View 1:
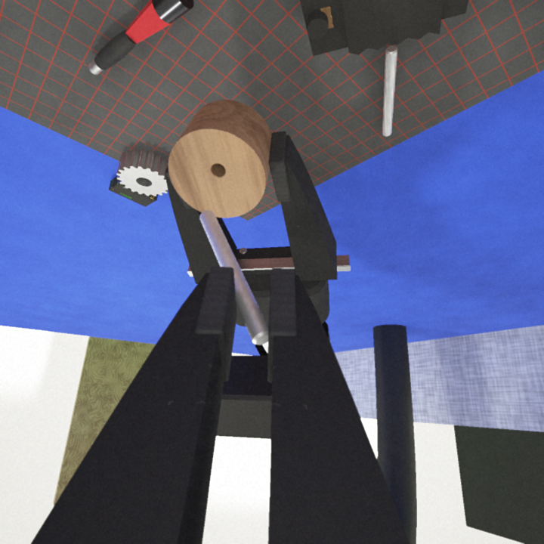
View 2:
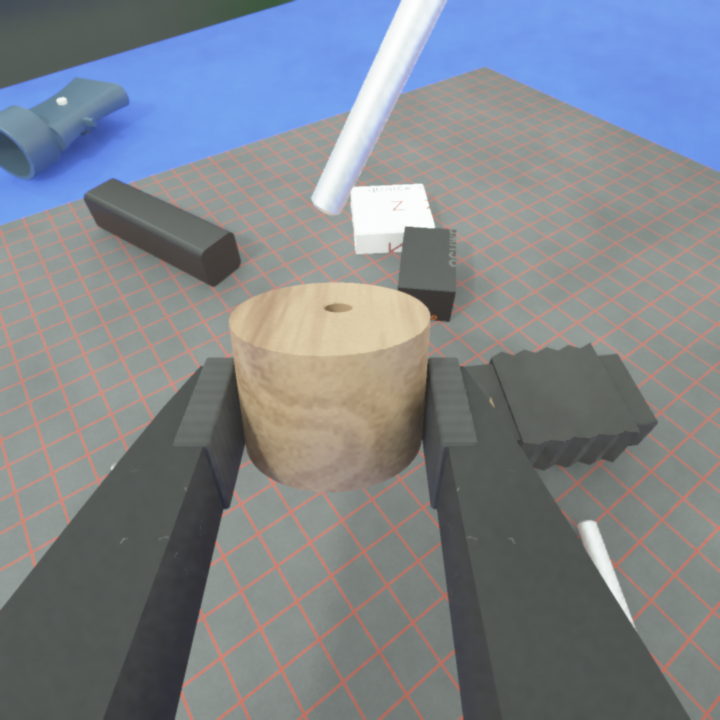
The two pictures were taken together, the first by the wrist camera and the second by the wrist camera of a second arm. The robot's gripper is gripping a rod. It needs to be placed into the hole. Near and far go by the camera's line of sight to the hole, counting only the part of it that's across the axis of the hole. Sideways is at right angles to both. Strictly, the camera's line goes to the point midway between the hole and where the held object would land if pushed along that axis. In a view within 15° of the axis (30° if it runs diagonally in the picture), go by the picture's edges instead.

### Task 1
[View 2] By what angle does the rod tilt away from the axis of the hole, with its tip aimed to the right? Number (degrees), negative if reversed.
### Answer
-27
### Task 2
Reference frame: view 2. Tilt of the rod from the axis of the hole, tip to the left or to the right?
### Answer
Left
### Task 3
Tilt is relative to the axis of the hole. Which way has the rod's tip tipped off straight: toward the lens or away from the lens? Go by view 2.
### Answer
Away from the lens, by 9°.
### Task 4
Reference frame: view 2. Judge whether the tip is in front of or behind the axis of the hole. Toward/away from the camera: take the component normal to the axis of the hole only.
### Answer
In front
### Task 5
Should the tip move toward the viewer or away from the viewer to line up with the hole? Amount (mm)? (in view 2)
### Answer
6.2 mm away
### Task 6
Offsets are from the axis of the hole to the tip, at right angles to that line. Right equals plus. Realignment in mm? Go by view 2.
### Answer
1.9 mm
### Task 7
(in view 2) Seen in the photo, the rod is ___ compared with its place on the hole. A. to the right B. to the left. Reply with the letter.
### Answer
B
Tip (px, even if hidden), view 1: [206, 215]
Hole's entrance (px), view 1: [218, 170]
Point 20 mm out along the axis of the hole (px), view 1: [204, 201]
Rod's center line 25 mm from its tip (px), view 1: [228, 263]
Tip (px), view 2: [324, 208]
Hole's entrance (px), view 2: [338, 306]
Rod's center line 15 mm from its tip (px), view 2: [368, 117]
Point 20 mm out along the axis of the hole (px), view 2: [335, 197]
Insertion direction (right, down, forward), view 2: [0.00, 0.89, 0.45]
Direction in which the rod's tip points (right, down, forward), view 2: [-0.47, 0.74, 0.49]
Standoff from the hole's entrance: 19.1 mm
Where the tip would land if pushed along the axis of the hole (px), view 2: [328, 319]
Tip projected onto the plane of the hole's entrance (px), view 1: [218, 185]
